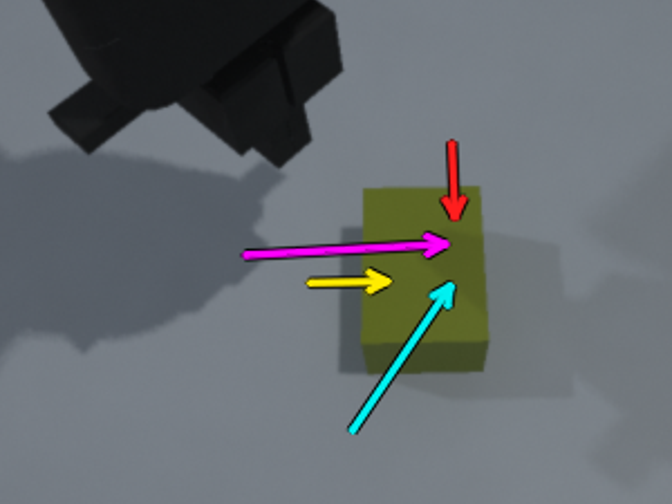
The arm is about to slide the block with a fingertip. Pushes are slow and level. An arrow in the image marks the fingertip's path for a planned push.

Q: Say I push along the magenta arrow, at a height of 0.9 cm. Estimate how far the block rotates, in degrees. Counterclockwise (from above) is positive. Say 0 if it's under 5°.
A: -46
